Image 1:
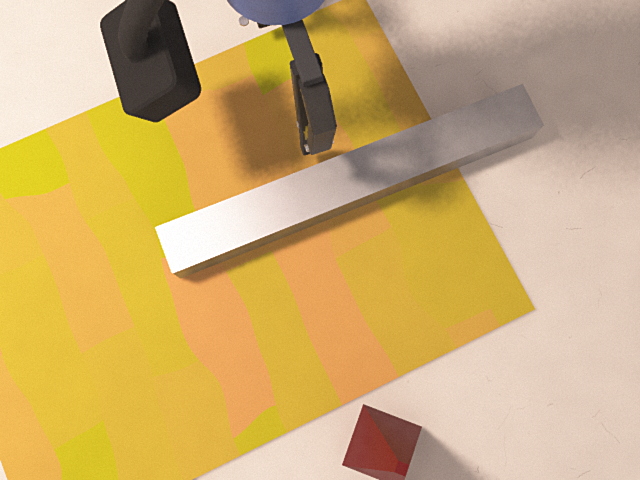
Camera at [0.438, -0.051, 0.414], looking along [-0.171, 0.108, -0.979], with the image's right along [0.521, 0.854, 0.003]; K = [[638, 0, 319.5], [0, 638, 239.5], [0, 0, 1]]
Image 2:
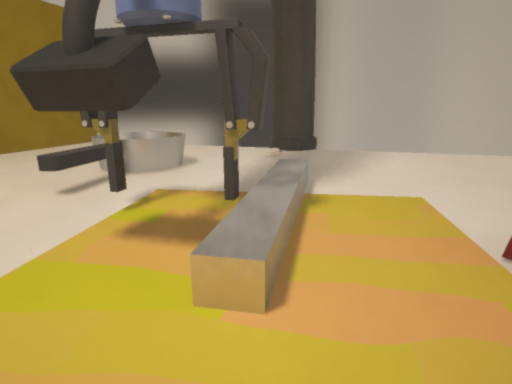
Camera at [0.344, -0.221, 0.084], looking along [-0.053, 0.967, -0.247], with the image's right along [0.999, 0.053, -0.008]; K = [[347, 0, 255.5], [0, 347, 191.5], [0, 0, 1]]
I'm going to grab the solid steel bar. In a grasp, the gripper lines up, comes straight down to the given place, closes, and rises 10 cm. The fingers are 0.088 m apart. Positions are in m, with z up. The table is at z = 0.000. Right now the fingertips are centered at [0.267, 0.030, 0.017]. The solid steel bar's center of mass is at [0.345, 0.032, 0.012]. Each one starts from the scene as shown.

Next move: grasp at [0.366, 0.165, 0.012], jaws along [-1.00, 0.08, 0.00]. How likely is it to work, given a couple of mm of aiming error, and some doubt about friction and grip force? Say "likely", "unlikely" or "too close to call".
unlikely

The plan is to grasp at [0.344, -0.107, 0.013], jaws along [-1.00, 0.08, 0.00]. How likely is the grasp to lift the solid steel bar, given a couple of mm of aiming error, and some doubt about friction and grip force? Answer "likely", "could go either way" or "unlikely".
unlikely

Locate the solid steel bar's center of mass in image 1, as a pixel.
[352, 180]
